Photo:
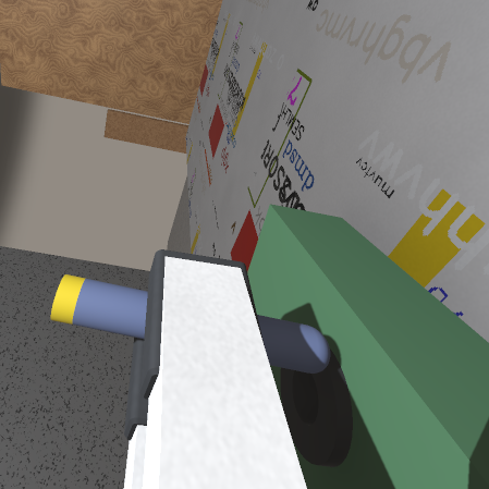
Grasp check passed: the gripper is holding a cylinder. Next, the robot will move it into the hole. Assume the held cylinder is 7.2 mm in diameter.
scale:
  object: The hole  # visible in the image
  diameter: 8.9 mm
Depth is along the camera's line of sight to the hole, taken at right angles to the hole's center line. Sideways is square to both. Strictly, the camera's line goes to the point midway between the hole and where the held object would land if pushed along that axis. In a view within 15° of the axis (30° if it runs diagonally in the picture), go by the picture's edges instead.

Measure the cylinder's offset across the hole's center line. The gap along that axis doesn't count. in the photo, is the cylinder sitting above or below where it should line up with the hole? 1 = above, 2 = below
1
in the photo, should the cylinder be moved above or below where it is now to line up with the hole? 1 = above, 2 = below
2
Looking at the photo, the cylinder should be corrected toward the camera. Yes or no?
No
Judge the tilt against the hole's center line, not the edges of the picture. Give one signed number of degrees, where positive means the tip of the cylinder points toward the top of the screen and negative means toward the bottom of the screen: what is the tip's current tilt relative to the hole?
-3
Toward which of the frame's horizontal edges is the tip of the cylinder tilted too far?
Toward the bottom edge
